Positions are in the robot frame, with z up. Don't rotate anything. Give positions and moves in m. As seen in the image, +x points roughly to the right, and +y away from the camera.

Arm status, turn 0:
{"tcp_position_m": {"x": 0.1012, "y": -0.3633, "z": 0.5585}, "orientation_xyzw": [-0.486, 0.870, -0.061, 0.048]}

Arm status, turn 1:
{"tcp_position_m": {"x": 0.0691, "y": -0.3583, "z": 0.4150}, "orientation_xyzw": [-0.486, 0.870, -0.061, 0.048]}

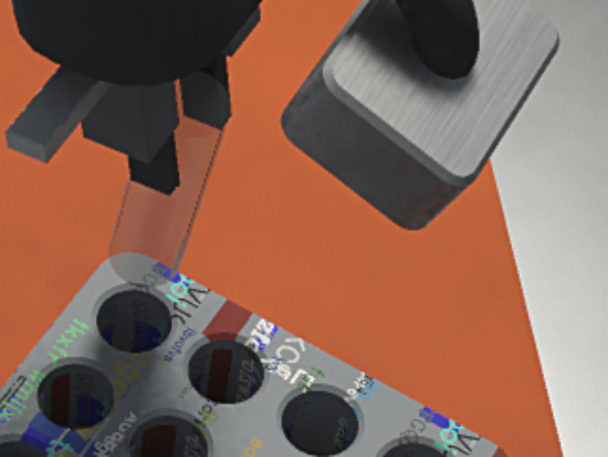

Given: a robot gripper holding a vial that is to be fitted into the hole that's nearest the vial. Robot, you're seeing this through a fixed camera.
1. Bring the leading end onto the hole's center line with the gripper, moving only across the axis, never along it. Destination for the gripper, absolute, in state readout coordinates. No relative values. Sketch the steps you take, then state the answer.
Now at {"x": 0.0691, "y": -0.3583, "z": 0.4150}
Move by {"x": -0.0013, "y": -0.0011, "z": 0.0000}
x: 0.0691 - 0.0013 = 0.0678
y: -0.3583 - 0.0011 = -0.3594
z: 0.4150 + 0.0000 = 0.4150
=> {"x": 0.0678, "y": -0.3594, "z": 0.4150}
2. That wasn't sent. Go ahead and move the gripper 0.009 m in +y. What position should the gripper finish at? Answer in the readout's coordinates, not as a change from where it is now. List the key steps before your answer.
Now at {"x": 0.0691, "y": -0.3583, "z": 0.4150}
Move by {"x": 0.0000, "y": 0.0090, "z": 0.0000}
x: 0.0691 + 0.0000 = 0.0691
y: -0.3583 + 0.0090 = -0.3493
z: 0.4150 + 0.0000 = 0.4150
=> {"x": 0.0691, "y": -0.3493, "z": 0.4150}
